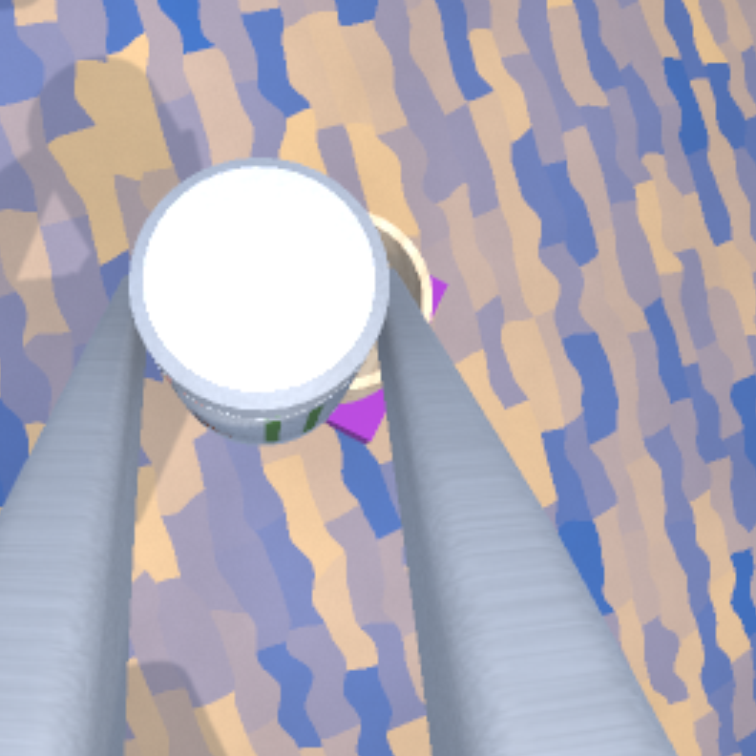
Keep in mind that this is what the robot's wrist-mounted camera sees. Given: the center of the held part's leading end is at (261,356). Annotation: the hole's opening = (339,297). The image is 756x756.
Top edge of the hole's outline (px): (338,217)

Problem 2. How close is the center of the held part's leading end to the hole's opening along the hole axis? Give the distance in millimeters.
Hard to tell when looking along the axis: roughly 31 to 53 mm. A side view would help.
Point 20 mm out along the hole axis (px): (346,276)
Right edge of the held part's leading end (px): (341,356)

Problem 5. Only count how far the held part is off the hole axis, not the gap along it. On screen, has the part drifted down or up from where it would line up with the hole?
Down

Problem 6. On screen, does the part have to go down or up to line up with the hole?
Up
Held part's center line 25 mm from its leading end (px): (260,329)
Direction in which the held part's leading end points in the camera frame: [-0.03, 0.38, 0.93]

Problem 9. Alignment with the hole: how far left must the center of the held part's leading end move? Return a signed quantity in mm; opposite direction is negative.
-16

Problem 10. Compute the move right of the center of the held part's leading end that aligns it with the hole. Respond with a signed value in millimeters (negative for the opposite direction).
16

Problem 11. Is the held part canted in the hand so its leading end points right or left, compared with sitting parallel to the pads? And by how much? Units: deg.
0°
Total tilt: 1°
